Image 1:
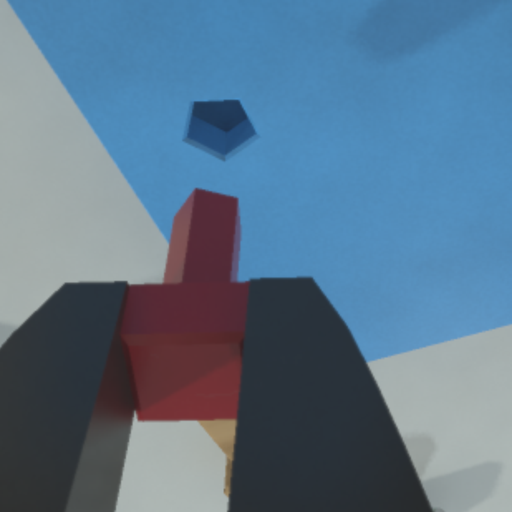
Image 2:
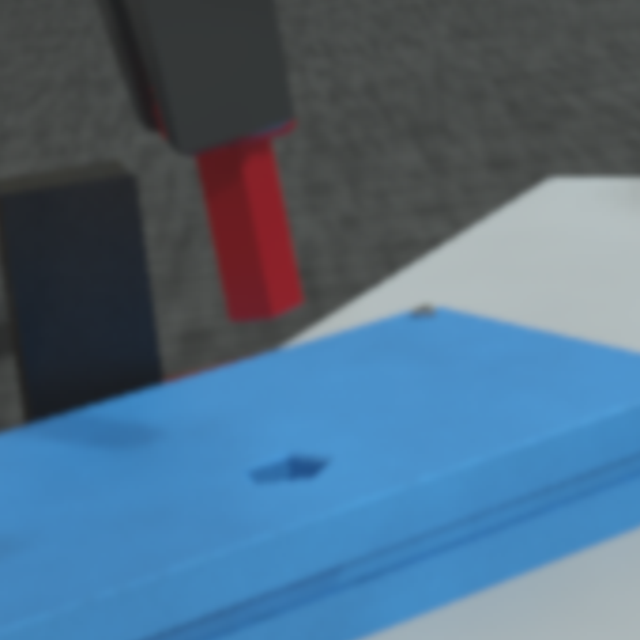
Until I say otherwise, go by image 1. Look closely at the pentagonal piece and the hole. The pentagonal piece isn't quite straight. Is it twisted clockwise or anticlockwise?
clockwise
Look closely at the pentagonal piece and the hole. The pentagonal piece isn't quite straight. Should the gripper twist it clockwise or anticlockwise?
anticlockwise
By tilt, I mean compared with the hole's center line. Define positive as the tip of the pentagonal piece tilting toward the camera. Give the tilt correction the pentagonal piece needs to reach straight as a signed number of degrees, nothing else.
4
